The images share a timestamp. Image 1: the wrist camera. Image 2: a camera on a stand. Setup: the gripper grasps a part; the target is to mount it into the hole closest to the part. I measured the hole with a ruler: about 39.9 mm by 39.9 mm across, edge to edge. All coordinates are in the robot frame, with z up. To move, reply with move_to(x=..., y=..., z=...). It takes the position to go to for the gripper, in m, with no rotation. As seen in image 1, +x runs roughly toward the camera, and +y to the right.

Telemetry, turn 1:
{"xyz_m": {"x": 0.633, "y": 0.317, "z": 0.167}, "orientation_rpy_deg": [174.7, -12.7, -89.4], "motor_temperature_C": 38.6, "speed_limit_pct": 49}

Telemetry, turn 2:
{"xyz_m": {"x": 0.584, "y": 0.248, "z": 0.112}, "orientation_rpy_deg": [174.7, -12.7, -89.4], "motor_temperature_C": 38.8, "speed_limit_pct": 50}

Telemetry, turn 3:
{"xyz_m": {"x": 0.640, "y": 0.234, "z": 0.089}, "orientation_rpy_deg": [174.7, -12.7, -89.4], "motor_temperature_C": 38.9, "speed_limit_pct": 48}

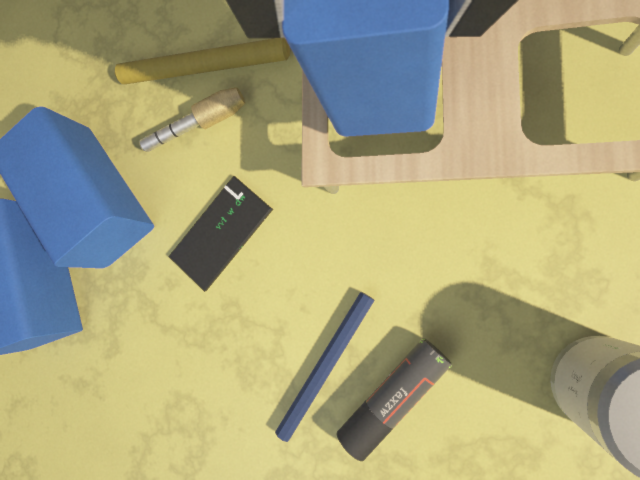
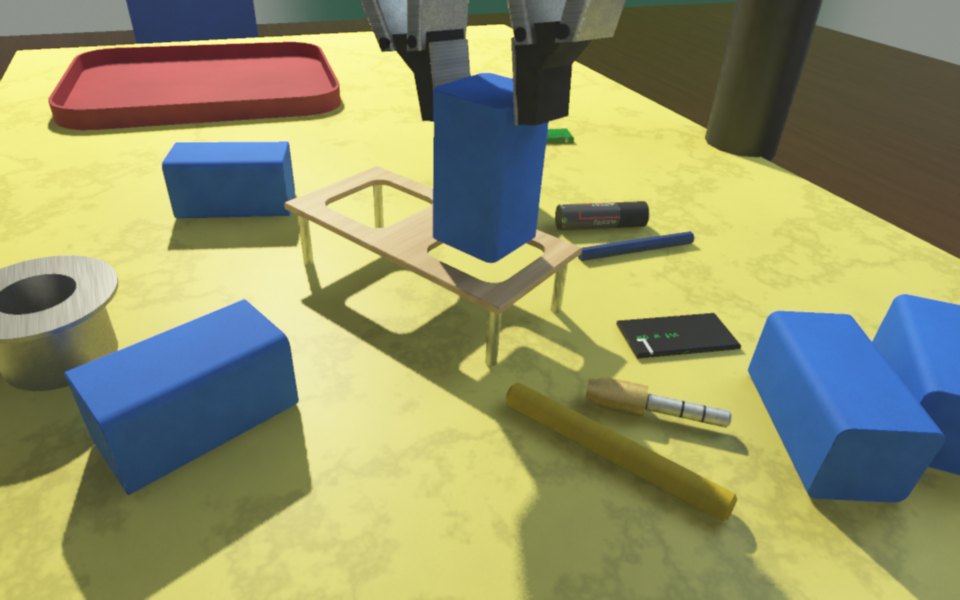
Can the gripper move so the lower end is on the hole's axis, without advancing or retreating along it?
move_to(x=0.642, y=0.234, z=0.089)
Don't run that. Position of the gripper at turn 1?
{"x": 0.633, "y": 0.317, "z": 0.167}
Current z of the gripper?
0.089
